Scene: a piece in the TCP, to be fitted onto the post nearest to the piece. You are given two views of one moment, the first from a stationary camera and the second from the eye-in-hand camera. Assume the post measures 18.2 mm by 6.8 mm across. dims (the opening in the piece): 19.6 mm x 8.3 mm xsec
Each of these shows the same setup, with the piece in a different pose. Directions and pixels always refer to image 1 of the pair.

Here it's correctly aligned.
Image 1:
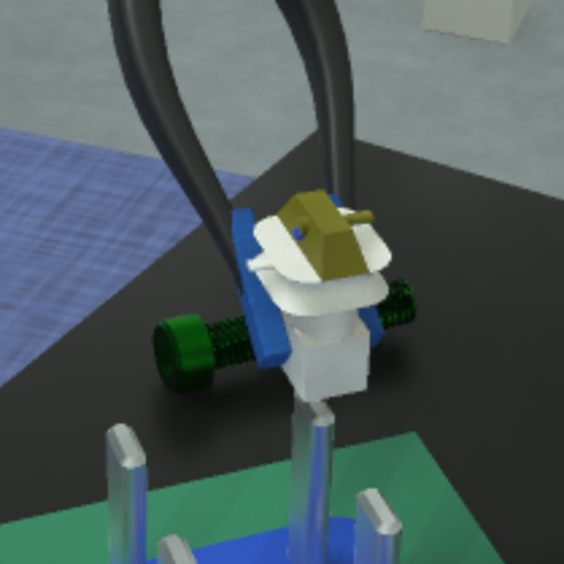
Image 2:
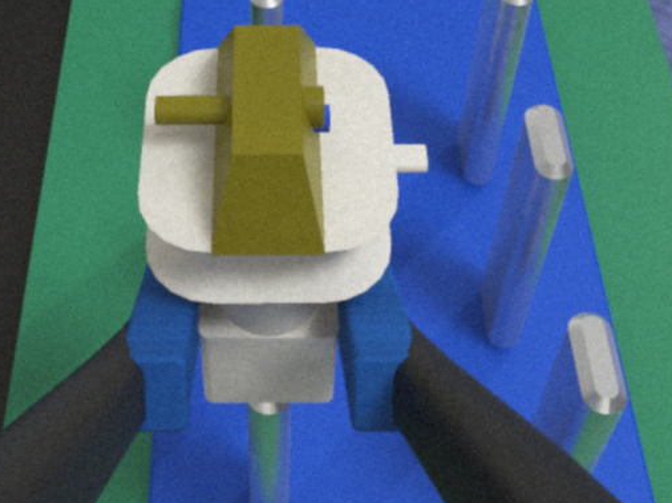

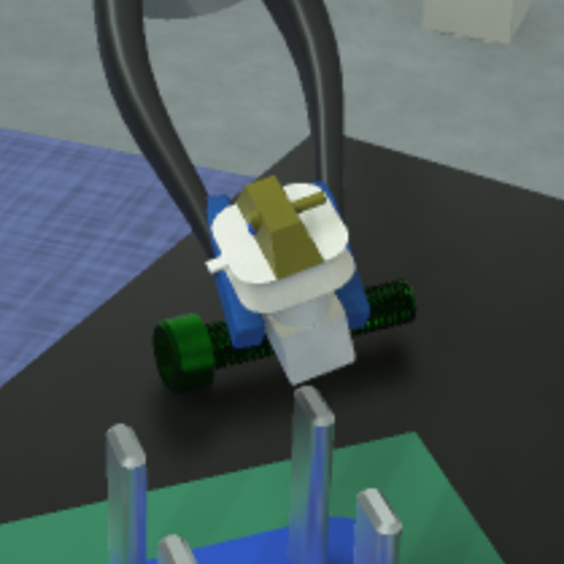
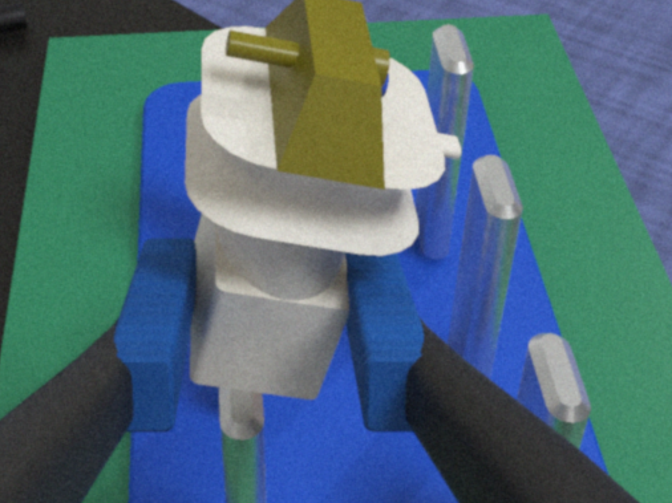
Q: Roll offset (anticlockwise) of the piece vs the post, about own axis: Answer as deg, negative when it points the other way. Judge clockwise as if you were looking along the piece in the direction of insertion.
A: -1.7

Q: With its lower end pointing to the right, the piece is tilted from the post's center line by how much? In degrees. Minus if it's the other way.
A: +11.8
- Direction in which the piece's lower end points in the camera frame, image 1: [0.09, 0.77, 0.63]
